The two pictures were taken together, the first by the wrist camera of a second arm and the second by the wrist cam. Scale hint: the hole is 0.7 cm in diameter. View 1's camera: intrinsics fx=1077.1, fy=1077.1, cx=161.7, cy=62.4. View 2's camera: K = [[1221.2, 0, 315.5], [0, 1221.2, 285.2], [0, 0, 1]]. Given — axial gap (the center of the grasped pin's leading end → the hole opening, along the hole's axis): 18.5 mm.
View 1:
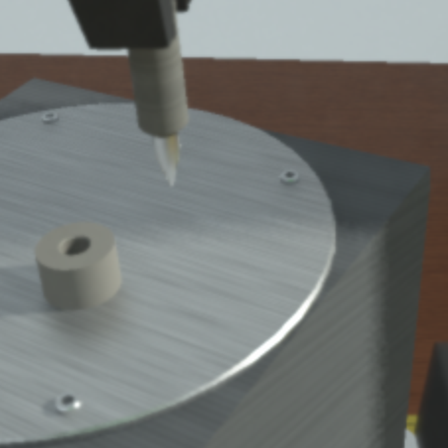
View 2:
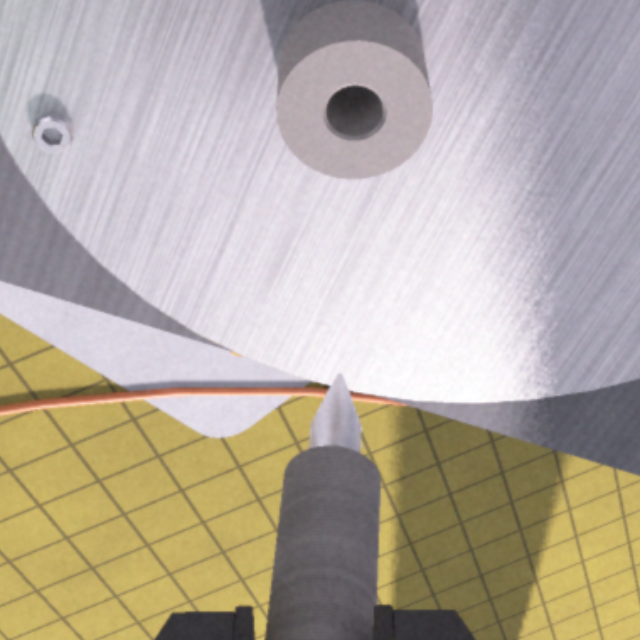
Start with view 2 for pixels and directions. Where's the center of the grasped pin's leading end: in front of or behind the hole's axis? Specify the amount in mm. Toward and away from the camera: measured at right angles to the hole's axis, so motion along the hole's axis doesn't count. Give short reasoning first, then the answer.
View 2: leading end at (340, 375), hole at (354, 112)
View 1: leading end at (171, 185), hole at (74, 245)
Let g be the gap along the axis, d the offset away from view 2's camera, and s the offset to the right in view 2
s ≈ -3.4 mm
In view 2 it looks 31.6 mm out along the axis: 0.48 g + 0.88 d + 0.02 s = 31.6
In view 1 it looks 8.5 mm out along the axis: 0.83 g - 0.19 d + 0.53 s = 8.5
Solving: g = 18.4 mm, d = 26.0 mm
Answer: 26.0 mm behind
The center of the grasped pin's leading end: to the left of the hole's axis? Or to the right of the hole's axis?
left
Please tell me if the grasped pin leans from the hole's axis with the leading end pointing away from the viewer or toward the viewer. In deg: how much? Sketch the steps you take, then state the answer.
Leading end at (340, 375)
30 mm back along its center line: (325, 573)
If it were straight, that would be at (347, 568)
The difference has a component of 5.1 px away from the viewer
At about 6.44 px/mm, that's 5.1 / 6.44 = 0.8 mm
Its tail end leans asin(0.8 / 30) = 2° that way, so its leading end points toward the viewer
Answer: 2 degrees toward
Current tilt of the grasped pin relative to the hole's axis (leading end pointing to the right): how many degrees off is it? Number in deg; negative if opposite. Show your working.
Leading end at (340, 375)
30 mm back along its center line: (325, 573)
If it were straight, that would be at (347, 568)
The difference has a component of 22.1 px to the left
At about 9.74 px/mm, that's 22.1 / 9.74 = 2.3 mm
Its tail end leans asin(2.3 / 30) = 4° that way, so its leading end points to the right
Answer: 4
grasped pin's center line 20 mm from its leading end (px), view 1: (161, 109)
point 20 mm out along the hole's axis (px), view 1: (61, 173)
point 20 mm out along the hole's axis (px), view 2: (360, 202)
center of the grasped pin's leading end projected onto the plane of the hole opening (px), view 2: (336, 285)
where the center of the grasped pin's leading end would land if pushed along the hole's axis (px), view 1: (181, 253)
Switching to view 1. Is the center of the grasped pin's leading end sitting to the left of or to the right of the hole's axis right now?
right
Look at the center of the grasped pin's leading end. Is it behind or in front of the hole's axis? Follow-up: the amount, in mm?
10.7 mm in front
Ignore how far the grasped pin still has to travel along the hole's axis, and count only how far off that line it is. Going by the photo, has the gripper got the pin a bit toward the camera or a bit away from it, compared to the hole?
A bit toward the camera, 10.7 mm.
